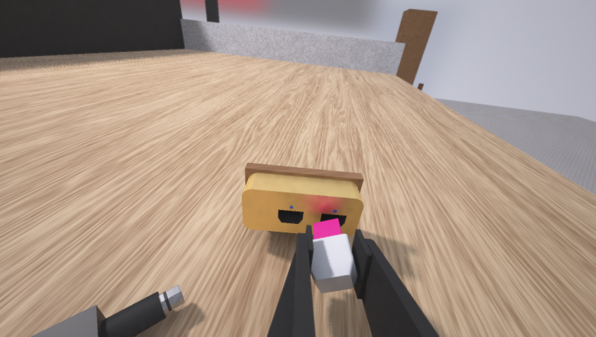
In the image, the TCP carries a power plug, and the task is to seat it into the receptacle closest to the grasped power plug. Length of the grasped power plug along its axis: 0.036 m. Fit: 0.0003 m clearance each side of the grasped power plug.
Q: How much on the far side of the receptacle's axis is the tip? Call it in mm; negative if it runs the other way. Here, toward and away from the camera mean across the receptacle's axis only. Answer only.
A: -1

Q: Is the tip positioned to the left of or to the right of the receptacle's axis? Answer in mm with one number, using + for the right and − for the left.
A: -4

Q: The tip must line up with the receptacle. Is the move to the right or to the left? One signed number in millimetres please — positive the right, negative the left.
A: +4

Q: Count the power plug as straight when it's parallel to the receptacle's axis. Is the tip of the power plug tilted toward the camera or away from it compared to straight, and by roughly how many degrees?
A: Away from the camera, 5.5°

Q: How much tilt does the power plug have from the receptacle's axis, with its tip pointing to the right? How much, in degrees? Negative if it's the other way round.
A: -0.9

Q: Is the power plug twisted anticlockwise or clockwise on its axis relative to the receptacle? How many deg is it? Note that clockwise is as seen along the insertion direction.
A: 21.4 degrees anticlockwise

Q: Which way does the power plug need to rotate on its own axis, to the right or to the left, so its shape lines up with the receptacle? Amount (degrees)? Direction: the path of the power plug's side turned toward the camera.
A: 21.4 degrees right
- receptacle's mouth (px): (332, 220)
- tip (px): (327, 227)
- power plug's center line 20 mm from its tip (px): (331, 254)
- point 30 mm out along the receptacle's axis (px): (339, 265)
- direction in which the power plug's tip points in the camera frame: [0.02, -0.42, 0.91]

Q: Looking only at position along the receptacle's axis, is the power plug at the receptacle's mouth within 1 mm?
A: no
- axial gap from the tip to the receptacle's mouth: 5 mm
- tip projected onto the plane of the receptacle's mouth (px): (326, 220)
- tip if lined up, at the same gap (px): (333, 227)
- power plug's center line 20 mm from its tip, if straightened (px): (330, 256)
